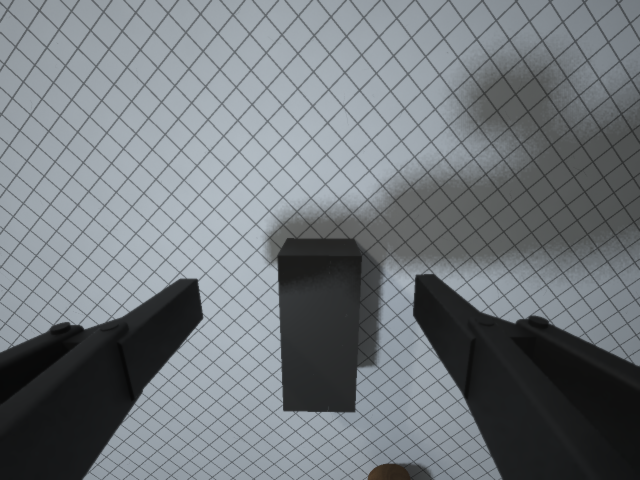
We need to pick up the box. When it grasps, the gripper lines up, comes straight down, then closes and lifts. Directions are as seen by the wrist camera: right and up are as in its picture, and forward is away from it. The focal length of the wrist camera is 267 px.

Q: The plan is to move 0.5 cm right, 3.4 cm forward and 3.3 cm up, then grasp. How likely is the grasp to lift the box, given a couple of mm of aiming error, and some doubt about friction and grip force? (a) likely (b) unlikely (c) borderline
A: c

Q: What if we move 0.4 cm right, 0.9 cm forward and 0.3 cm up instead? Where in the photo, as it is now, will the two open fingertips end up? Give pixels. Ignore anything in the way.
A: (216, 288) and (415, 285)

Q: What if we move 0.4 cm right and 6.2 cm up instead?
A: (209, 167) and (422, 161)

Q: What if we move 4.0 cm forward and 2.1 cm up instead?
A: (229, 251) and (390, 247)

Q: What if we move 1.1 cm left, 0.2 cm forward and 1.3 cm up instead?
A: (178, 270) and (388, 267)

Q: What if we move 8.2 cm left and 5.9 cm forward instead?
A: (120, 280) and (263, 277)

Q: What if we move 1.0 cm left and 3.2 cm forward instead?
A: (208, 287) and (377, 284)
